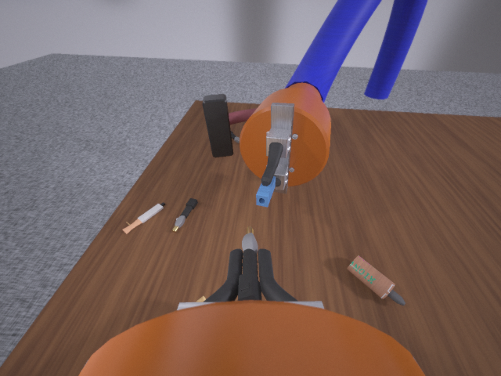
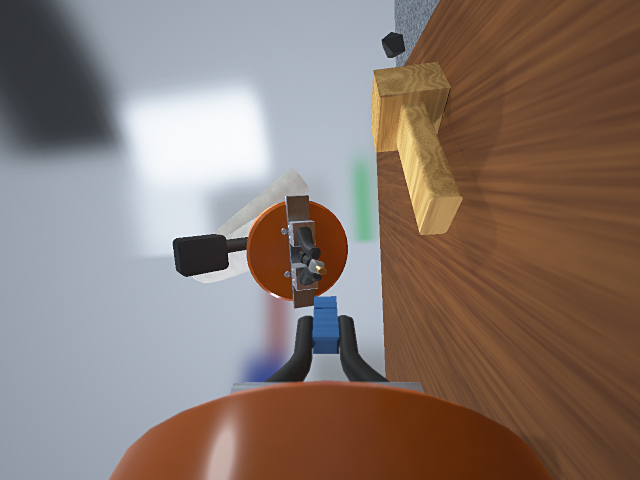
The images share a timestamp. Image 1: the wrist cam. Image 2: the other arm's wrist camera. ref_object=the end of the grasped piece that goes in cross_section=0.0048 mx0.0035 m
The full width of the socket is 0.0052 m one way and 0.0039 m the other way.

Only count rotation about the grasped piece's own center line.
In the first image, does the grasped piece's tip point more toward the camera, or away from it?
away
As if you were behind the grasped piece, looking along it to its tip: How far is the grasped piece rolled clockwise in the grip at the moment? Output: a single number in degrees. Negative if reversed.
-22
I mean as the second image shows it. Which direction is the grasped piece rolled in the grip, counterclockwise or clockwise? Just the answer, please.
clockwise
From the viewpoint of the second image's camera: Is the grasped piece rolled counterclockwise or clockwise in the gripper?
clockwise
